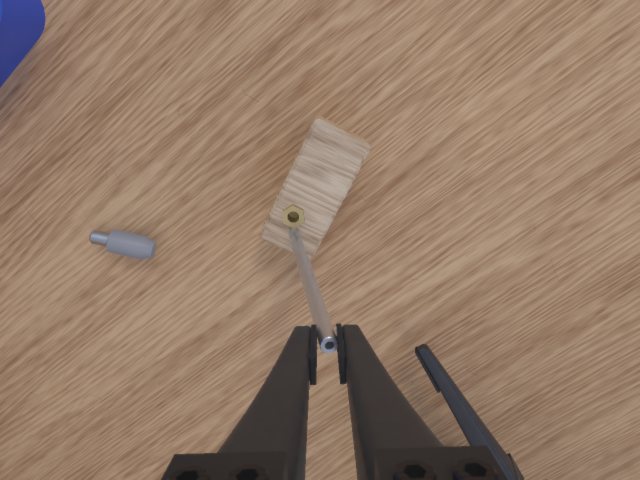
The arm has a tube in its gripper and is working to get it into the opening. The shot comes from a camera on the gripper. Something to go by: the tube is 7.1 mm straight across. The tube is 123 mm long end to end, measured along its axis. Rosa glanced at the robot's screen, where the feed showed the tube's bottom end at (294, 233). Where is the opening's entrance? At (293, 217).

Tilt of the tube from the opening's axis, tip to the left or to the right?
left
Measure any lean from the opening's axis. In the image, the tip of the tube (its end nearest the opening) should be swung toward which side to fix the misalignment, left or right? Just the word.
right
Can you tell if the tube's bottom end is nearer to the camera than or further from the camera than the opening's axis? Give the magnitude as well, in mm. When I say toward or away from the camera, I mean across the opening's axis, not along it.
10.1 mm further
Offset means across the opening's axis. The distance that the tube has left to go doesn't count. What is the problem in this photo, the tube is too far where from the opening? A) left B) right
B
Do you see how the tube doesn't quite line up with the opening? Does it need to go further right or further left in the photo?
It needs to go further left.
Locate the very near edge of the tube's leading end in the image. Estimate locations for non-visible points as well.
(295, 228)
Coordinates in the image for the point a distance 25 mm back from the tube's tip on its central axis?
(298, 248)
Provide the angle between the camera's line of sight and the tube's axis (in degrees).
20.8
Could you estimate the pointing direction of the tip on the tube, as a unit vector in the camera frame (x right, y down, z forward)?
[-0.16, -0.35, 0.92]
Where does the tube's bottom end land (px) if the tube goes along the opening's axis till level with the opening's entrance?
(294, 233)
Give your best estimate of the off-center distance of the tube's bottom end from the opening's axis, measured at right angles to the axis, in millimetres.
10.4
